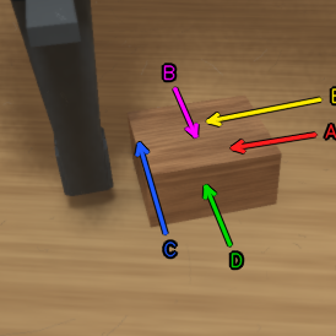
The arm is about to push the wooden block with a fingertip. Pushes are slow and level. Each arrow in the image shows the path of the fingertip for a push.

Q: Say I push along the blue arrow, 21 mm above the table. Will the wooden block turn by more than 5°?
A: Yes
